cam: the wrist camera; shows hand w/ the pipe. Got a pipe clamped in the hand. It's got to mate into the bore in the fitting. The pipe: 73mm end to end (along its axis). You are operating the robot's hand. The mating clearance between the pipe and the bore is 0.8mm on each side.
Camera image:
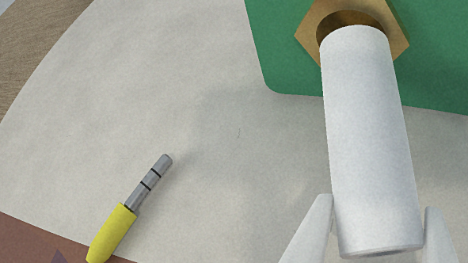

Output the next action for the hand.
Swing the pipe's rear end 16° left and 9° to the near side, pivoting on its tip. Shift the pipe 2 mm left. Then slide it straight in.
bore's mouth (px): (350, 38)
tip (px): (354, 48)
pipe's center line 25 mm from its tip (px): (362, 106)
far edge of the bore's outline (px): (345, 63)
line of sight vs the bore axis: 38°
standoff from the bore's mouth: 6 mm
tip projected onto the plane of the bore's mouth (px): (356, 39)
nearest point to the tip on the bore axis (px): (348, 47)
